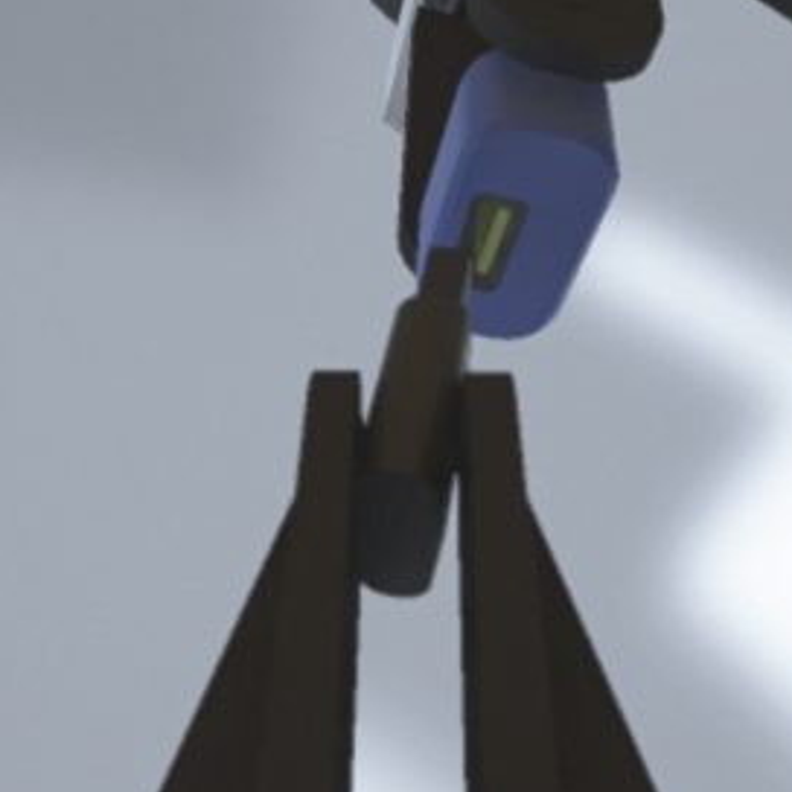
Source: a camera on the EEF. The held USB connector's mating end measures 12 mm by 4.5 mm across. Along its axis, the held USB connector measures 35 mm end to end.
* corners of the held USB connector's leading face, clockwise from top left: (429, 243), (472, 248), (467, 335), (427, 330)
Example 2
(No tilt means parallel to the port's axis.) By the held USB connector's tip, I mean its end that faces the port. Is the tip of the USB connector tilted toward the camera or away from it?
away
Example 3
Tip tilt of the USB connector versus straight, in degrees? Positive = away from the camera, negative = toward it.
+3.4°
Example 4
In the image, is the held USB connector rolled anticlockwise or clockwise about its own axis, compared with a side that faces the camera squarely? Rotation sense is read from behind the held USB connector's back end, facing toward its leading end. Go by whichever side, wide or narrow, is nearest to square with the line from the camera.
anticlockwise
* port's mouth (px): (485, 244)
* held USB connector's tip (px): (449, 291)
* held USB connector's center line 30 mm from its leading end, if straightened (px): (441, 512)
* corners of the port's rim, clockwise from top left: (479, 196), (524, 206), (491, 289), (449, 280)
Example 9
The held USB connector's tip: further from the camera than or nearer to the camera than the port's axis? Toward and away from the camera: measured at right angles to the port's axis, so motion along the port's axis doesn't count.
nearer
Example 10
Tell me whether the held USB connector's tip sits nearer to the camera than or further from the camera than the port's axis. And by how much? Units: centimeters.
nearer, 0.21 cm
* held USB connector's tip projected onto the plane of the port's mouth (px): (451, 230)
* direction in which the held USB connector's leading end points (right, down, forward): [0.18, -0.68, 0.72]
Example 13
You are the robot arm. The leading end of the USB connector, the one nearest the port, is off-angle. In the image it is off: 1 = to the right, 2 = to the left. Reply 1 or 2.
1
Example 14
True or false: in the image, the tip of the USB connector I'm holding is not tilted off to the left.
True
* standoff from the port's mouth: 1.06 cm
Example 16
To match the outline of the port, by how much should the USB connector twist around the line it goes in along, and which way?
Clockwise, 13.2°.
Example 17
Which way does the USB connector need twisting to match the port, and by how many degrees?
Clockwise, 13.2°
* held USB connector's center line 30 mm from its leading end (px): (403, 497)
